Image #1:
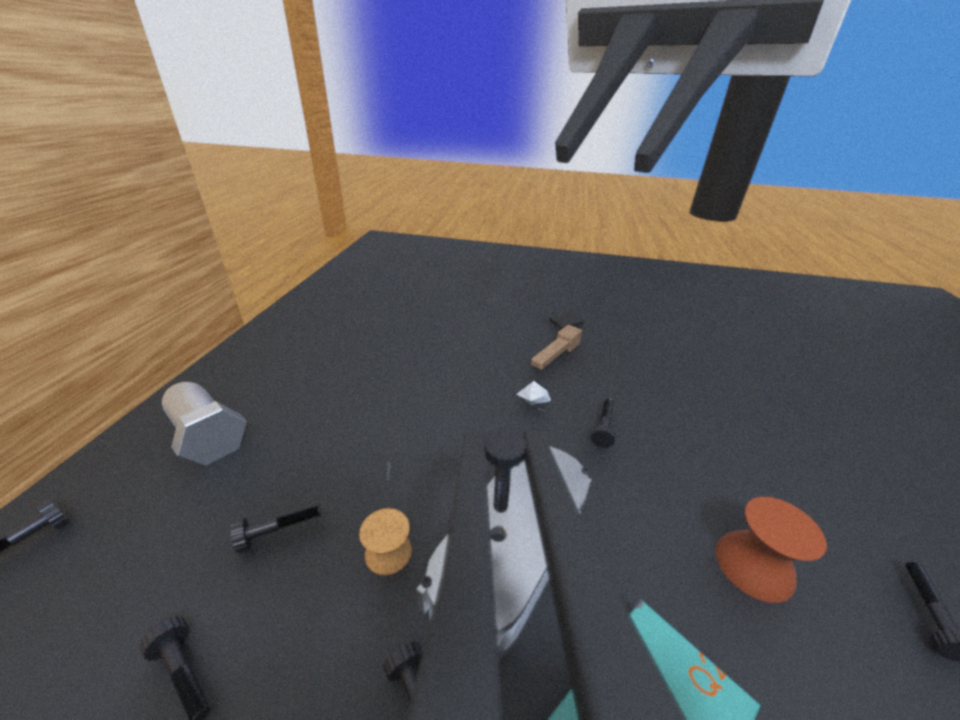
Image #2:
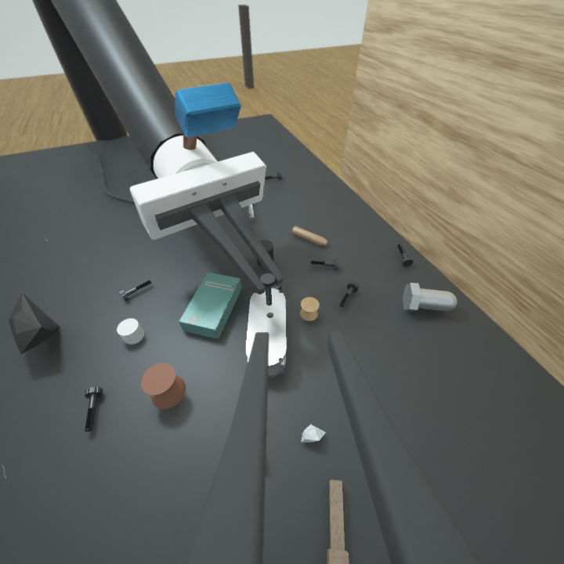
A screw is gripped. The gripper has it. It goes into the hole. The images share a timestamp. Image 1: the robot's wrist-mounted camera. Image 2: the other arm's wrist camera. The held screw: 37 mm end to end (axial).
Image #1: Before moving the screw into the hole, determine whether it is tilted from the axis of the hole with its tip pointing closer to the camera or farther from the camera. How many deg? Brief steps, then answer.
If it were straight, the screw would be seen about 36° from end-on
It's seen about 33° from end-on
Its rear end leans 36 - 33 = 3° closer to the camera, so its tip points farther from the camera
Final answer: 3 degrees farther
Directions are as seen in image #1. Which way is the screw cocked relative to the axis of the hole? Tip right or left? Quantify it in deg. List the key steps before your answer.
Tip at (500, 506)
30 mm back along its center line: (504, 456)
If it were straight, that would be at (506, 453)
The difference has a component of 1.3 px left
At about 2.88 px/mm, that's 1.3 / 2.88 = 0.5 mm
Its rear end leans asin(0.5 / 30) = 1° that way, so its tip points right
Final answer: 1 degree right
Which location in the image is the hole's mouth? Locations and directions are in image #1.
(498, 533)
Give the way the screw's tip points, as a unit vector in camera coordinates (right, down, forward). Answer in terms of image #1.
[-0.01, 0.79, 0.61]
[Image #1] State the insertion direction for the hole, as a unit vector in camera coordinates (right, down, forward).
[-0.03, 0.82, 0.58]
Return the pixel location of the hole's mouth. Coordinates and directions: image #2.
(270, 315)
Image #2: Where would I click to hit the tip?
(269, 303)
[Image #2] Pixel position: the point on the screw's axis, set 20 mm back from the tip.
(268, 290)
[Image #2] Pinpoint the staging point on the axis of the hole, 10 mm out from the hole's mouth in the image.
(269, 309)
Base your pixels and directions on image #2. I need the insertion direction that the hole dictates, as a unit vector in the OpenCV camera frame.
[0.00, 0.66, 0.75]
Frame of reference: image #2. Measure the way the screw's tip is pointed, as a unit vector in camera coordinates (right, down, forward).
[0.01, 0.69, 0.72]
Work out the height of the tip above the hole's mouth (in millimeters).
19.4
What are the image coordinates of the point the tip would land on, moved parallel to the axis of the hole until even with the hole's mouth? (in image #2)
(269, 314)
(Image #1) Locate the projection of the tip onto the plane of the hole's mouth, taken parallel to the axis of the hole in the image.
(497, 535)
